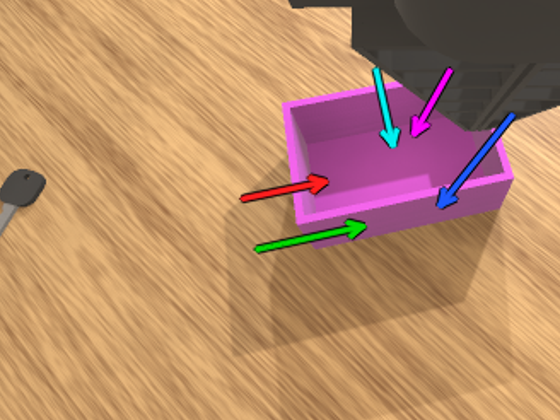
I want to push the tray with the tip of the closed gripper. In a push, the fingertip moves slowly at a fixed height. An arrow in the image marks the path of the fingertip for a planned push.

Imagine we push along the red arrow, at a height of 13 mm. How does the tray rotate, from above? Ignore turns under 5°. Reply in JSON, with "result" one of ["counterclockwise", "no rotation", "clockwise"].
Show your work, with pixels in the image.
The push goes from (243, 198) to (325, 181).
In the image, it goes mostly right.
The center of mass is at (396, 161). Projected to the push's height, it's at (396, 166).
The push's line passes through the center of mass.
Pushing right, through the center of mass, slides it with almost no turn.
Answer: {"result": "no rotation"}
